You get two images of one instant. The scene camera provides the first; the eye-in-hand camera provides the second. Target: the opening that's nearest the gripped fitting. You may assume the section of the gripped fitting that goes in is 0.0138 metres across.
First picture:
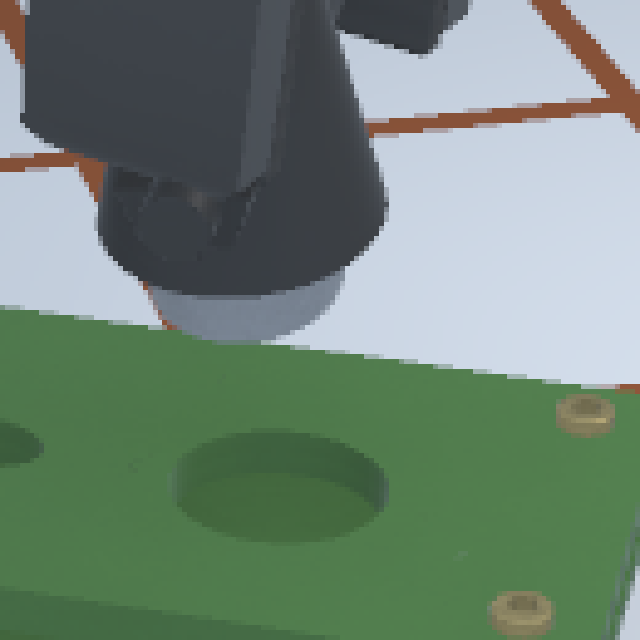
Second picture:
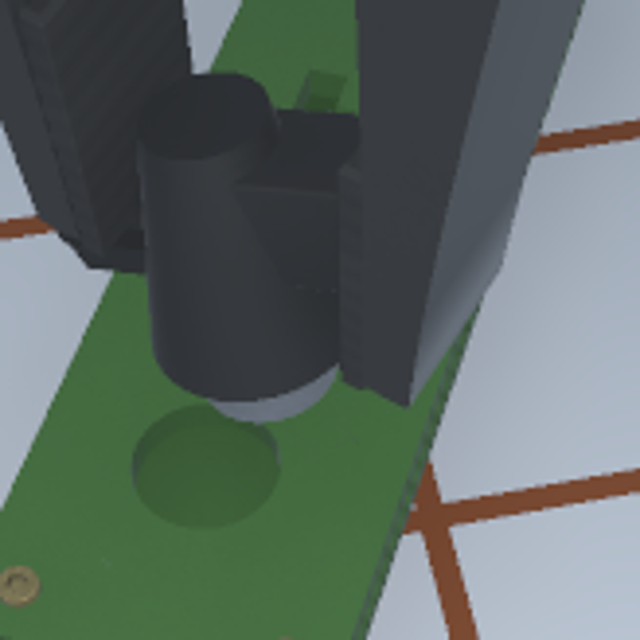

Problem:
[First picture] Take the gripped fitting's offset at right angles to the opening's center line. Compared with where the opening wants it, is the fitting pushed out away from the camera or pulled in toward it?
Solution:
Pushed out

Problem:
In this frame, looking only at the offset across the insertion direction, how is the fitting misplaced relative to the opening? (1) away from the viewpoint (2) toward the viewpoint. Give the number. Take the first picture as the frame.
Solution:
1

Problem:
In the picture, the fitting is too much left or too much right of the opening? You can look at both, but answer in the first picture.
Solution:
Too much left

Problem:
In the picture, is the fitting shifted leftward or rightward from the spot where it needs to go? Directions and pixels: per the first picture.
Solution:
It's shifted leftward.

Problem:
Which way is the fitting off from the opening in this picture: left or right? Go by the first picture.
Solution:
left

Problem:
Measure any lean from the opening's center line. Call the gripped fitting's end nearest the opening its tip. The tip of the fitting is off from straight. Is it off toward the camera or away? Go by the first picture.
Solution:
away

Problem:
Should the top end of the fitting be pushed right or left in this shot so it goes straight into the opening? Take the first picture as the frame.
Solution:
Right.

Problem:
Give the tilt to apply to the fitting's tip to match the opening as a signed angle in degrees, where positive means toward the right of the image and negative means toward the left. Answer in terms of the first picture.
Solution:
-6°
